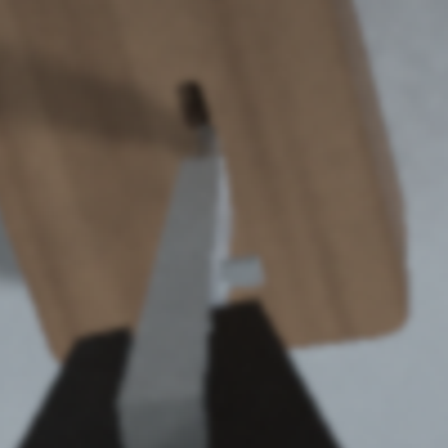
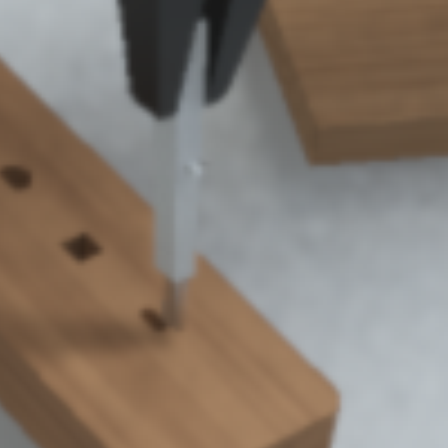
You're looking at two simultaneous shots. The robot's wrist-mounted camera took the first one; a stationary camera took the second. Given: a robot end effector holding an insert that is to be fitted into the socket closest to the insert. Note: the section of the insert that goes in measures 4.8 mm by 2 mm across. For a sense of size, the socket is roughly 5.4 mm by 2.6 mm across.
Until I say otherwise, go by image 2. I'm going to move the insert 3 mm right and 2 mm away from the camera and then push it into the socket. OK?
No. That move goes the wrong way. Swing the insert's rear end 6° right and 15° toward the camera, pivoting on its leading end. Roll it 5° counterclockwise, as seen from its rear end. Shift the insert 3 mm left and 2 mm away from the camera. Then push it straight in.
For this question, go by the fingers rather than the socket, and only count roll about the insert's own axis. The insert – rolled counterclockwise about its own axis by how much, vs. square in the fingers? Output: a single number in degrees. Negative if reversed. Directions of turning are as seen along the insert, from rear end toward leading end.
-6
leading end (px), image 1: [211, 148]
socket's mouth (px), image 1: [193, 105]
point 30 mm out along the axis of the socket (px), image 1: [159, 329]
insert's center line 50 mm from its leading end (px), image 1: [171, 428]
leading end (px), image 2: [174, 324]
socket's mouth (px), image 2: [153, 319]
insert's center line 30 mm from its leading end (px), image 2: [176, 154]
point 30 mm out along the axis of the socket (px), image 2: [172, 181]
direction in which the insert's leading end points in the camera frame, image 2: [0.01, 0.88, 0.47]
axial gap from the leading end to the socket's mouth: 2 mm
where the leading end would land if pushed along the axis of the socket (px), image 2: [173, 332]
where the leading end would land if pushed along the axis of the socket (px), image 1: [213, 136]
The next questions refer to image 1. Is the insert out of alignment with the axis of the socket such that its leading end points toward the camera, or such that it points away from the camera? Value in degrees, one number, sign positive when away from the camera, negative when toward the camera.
16
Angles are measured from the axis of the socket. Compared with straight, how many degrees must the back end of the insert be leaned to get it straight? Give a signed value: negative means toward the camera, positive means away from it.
+16°
